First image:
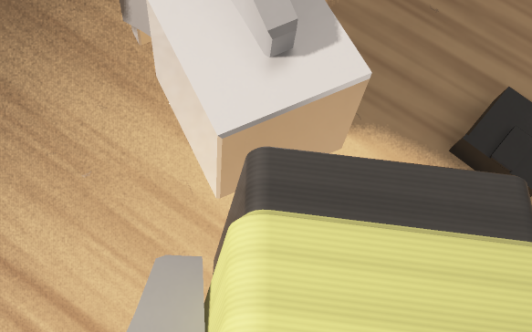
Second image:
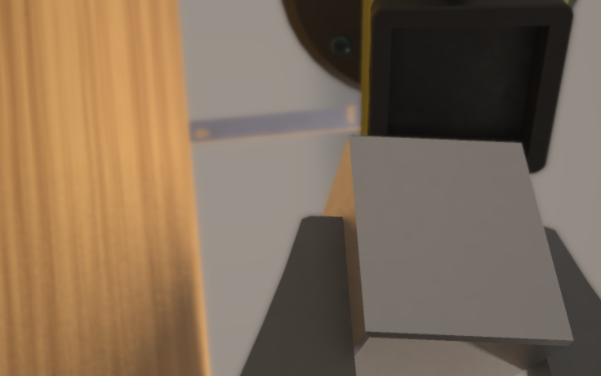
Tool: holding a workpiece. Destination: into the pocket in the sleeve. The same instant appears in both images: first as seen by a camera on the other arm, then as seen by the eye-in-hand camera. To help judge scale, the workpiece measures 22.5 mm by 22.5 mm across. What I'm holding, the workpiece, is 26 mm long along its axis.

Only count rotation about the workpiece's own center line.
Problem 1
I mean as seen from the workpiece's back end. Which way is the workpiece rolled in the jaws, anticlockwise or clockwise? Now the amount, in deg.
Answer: 0°
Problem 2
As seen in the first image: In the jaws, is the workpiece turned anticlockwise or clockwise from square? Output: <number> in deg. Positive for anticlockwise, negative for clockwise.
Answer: 0
